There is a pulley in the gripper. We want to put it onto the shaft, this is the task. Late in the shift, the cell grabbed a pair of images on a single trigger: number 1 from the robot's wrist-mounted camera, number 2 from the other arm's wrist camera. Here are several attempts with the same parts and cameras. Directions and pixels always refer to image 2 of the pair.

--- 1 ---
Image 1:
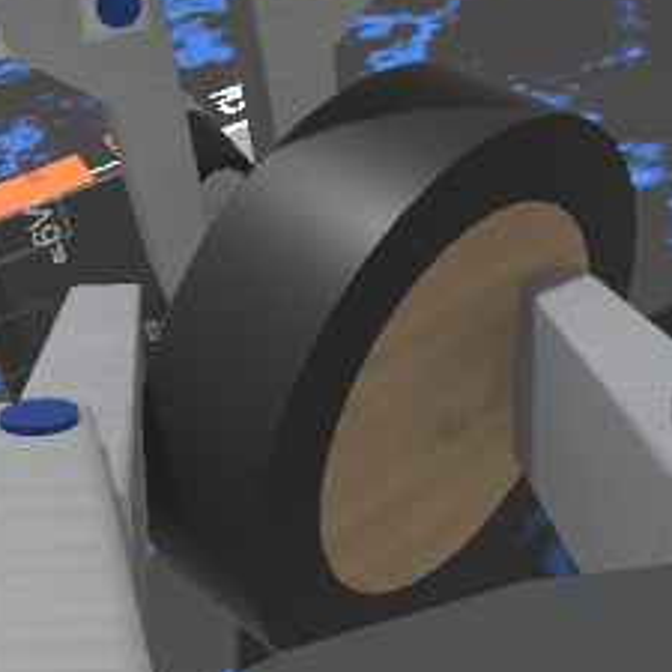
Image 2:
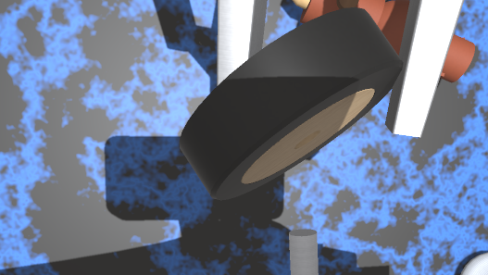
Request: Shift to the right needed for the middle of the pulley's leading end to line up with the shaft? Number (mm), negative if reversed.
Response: -1.7
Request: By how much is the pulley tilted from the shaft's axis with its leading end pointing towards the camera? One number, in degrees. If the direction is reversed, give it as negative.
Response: 16
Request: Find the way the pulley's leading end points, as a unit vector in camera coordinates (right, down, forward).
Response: [0.54, 0.84, -0.08]
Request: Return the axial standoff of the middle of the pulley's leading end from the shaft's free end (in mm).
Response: 21.4 mm

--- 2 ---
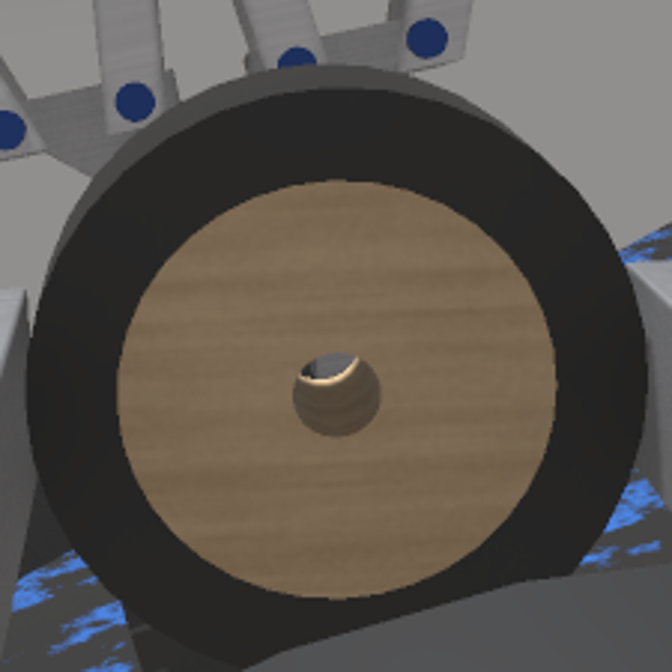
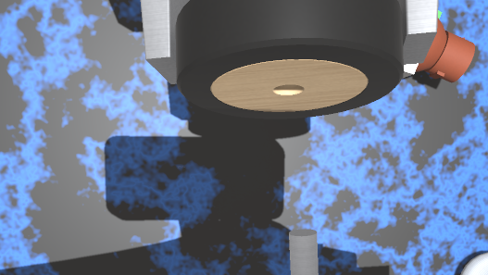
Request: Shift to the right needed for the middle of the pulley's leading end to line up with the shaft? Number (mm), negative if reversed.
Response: 1.9
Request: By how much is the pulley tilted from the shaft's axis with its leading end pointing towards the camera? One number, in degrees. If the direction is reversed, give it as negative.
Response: 17
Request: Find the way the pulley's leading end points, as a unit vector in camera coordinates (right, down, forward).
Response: [0.02, 1.00, -0.04]
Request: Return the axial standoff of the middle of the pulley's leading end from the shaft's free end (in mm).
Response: 31.8 mm

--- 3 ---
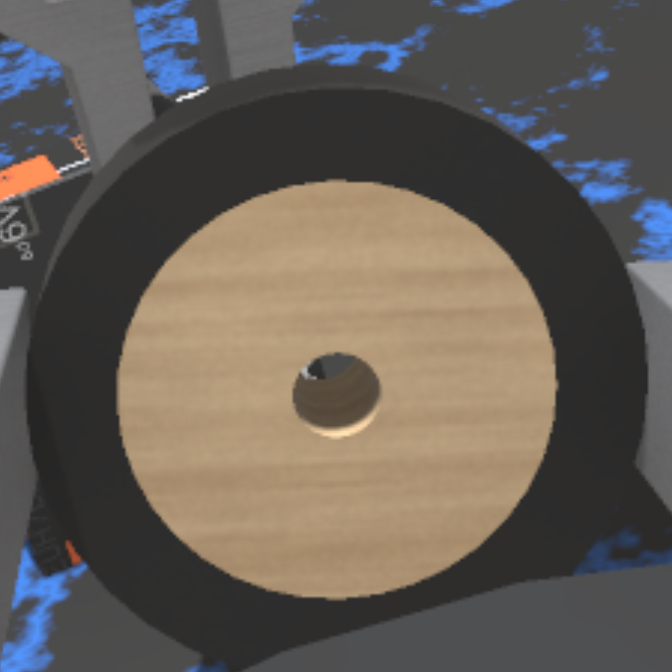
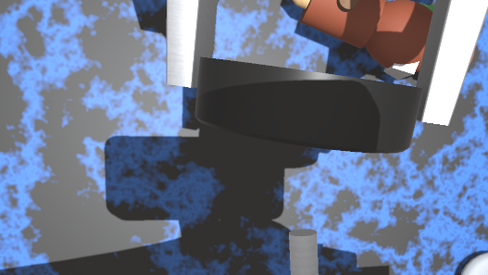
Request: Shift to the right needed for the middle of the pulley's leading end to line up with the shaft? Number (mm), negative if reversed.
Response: -0.3
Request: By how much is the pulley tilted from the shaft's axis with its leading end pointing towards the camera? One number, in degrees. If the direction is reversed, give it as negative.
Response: -3
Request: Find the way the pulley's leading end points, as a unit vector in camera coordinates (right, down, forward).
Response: [-0.13, 0.94, 0.31]
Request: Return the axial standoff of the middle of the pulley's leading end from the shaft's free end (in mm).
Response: 22.7 mm

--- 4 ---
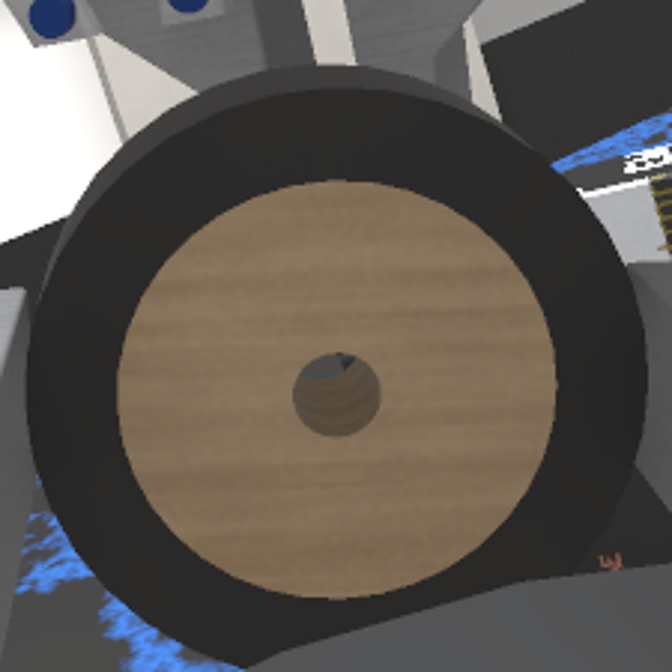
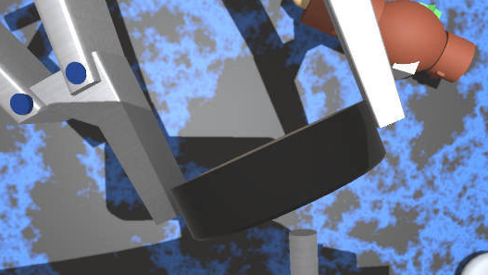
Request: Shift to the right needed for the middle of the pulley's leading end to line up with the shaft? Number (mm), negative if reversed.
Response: 3.1
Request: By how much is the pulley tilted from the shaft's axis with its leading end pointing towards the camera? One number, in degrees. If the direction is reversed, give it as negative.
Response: 3
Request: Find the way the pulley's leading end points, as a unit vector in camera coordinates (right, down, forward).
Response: [0.41, 0.90, 0.16]
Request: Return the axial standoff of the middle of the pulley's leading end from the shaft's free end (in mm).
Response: 8.4 mm
